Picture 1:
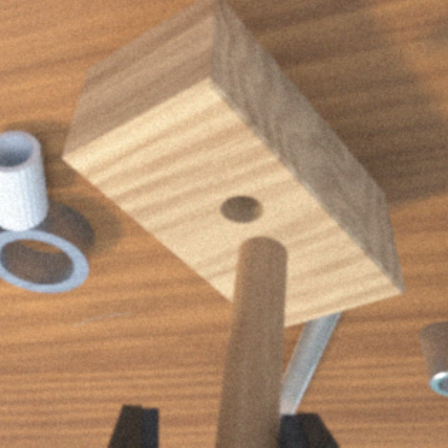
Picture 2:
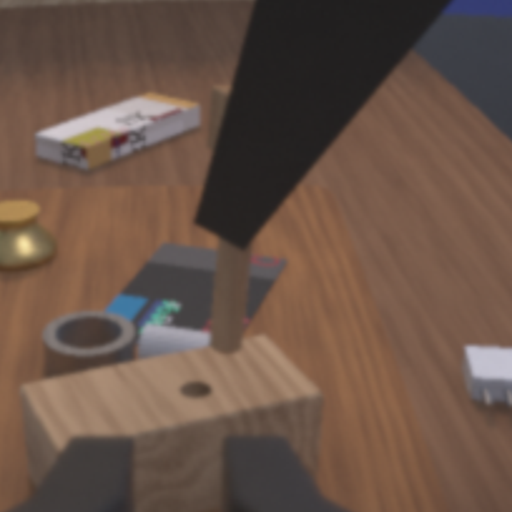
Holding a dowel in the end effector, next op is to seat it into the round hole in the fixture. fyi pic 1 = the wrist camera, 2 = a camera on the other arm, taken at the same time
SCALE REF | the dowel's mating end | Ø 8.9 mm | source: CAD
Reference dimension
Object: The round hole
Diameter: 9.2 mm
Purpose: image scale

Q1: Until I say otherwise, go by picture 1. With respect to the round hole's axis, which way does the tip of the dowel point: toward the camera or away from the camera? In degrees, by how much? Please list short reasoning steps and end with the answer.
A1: If it were straight, the dowel would be seen about 53° from end-on
It's seen about 50° from end-on
Its rear end leans 53 - 50 = 3° toward the camera, so its tip points away from the camera
=> 3° away
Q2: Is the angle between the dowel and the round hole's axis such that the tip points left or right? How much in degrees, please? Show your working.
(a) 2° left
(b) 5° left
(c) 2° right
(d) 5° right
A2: Tip at [263, 247]
30 mm back along its center line: [250, 402]
If it were straight, that would be at [268, 409]
The difference has a component of 18.4 px left
At about 6.78 px/mm, that's 18.4 / 6.78 = 2.7 mm
Its rear end leans asin(2.7 / 30) = 5° that way, so its tip points right
=> d
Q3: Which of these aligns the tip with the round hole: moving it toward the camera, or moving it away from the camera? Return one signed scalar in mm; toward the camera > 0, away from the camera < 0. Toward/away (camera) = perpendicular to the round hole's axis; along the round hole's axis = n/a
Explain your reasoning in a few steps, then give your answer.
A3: Picture 1: tip at [263, 247], round hole at [241, 209]
Picture 2: tip at [225, 349], round hole at [195, 389]
Let g be the gap along the axis, d the offset away from picture 1's camera, and s the offset to the right in picture 1
s ≈ 4.1 mm
In picture 1 it looks 6.8 mm out along the axis: 0.77 g + 0.64 d - 0.01 s = 6.8
In picture 2 it looks 7.9 mm across the axis (right is positive): -0.98 d - 0.18 s = 7.9
Solving: g = 16.2 mm, d = -8.8 mm
=> -8.8
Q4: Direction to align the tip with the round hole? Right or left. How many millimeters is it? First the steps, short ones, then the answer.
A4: Tip at [263, 247], round hole at [241, 209]
Gap along the axis ≈ 16.2 mm
Pushed straight in, it lands at [261, 182]
Its miss has a component of 20.1 px right
Scale that way ≈ 4.88 px/mm
Offset = 20.1 / 4.88 = 4.1 mm
=> 4.1 mm left
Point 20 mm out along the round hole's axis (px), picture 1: [242, 291]
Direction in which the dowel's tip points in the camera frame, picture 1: [0.22, -0.62, 0.76]
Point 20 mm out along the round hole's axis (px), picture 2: [196, 327]
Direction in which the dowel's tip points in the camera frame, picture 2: [-0.07, 0.85, 0.53]
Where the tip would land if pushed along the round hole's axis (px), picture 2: [224, 400]
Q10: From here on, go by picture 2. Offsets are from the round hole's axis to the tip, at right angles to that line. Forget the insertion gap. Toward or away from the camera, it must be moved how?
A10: Away from the camera
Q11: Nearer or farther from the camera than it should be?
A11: nearer
